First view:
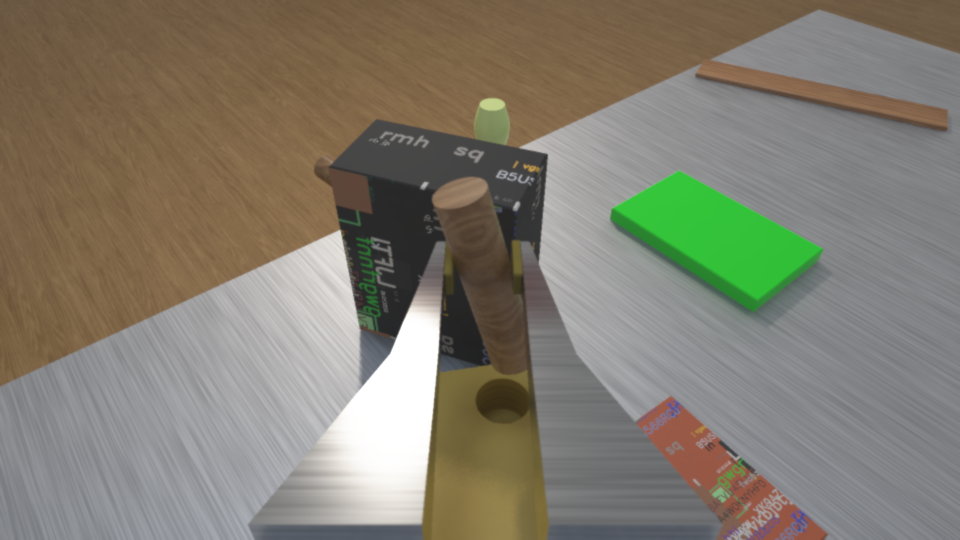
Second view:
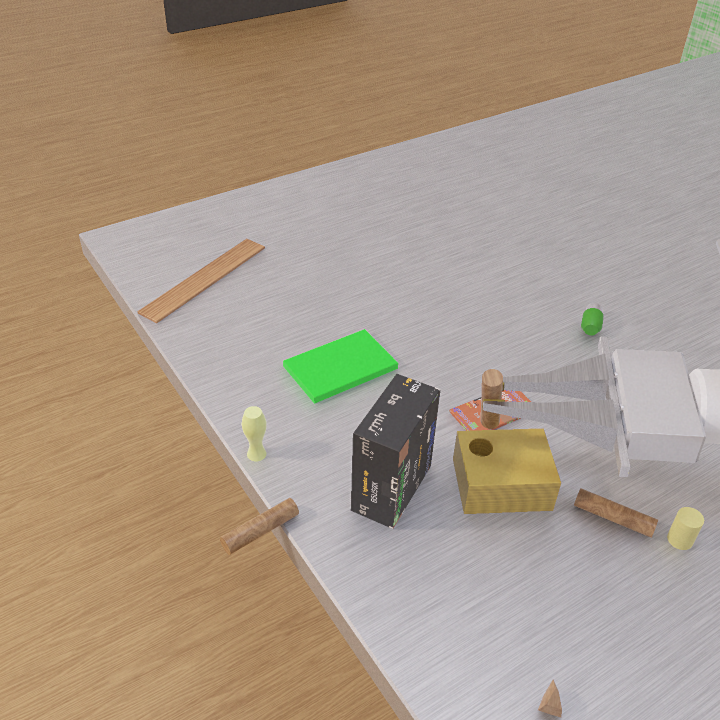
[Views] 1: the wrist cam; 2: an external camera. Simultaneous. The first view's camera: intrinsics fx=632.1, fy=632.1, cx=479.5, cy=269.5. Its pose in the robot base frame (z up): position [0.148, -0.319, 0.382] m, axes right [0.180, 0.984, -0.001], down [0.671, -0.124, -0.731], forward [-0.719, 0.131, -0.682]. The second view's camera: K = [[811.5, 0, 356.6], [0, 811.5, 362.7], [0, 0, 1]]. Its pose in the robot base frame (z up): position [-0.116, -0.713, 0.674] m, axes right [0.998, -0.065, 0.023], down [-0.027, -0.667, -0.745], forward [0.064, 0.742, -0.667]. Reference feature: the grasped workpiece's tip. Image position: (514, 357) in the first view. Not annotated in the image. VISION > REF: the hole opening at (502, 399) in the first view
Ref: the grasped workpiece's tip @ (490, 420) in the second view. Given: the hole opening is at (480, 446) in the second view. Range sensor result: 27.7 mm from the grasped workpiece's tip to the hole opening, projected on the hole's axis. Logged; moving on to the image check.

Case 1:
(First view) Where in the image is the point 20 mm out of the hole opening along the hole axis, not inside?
(504, 363)
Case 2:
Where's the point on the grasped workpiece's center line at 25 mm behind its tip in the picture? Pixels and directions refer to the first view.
(494, 297)
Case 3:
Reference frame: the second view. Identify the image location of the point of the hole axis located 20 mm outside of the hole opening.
(484, 429)
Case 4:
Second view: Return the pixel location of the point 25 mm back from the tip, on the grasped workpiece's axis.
(491, 403)
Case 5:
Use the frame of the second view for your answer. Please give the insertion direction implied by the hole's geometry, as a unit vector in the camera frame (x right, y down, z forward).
[-0.02, 0.74, 0.67]
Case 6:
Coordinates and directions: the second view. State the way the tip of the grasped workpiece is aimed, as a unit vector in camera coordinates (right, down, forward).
[0.11, 0.55, 0.83]
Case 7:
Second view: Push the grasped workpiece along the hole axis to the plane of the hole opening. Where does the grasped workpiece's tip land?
(485, 444)
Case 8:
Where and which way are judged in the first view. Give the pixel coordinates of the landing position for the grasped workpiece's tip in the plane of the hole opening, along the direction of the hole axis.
(511, 408)
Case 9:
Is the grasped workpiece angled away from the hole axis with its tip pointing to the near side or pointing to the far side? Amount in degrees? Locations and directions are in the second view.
15.7° to the far side
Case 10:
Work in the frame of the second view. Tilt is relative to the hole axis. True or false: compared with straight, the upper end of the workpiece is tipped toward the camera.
True
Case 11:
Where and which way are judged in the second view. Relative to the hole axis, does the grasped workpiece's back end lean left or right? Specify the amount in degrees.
3.8° left
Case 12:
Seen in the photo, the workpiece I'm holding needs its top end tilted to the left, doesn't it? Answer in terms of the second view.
No
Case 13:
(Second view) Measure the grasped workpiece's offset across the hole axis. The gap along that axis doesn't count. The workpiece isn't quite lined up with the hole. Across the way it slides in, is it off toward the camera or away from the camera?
away
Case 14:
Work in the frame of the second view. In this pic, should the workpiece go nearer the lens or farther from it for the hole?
Nearer
